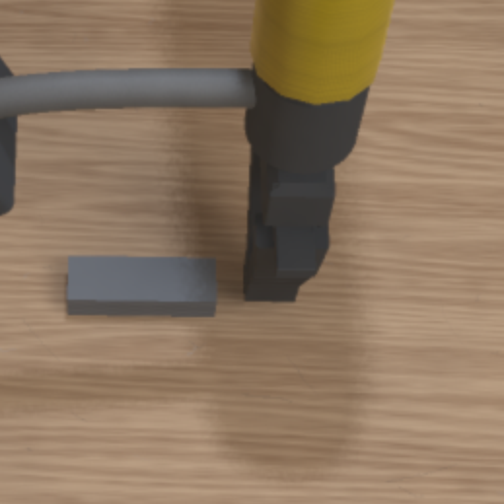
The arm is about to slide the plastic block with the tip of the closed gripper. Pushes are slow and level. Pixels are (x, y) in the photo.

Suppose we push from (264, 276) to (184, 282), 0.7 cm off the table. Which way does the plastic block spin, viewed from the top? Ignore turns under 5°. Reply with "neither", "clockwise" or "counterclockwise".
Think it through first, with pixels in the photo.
In the photo, it goes mostly left.
The center of mass is at (141, 286).
The push's line passes through the center of mass.
Pushing left, through the center of mass, slides it with almost no turn.
Answer: neither
